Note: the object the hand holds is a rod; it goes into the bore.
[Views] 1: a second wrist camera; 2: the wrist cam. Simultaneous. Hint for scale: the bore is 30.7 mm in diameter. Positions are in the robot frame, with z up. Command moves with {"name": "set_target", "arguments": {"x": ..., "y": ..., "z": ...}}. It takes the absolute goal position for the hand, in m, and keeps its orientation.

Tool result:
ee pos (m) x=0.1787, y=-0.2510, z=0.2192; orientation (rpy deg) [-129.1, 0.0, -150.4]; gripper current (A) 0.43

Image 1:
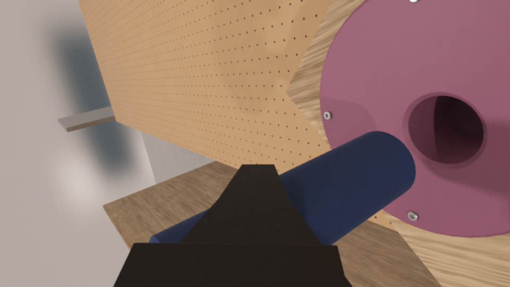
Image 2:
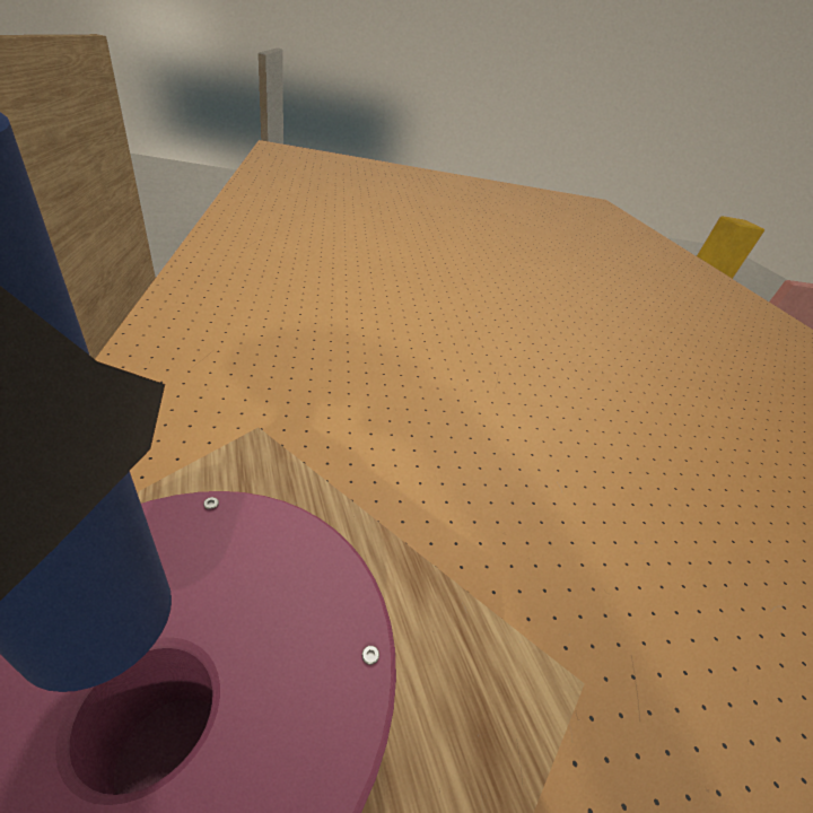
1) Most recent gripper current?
0.43 A

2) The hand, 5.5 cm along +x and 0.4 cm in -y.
{"name": "set_target", "arguments": {"x": 0.2337, "y": -0.2550, "z": 0.2192}}
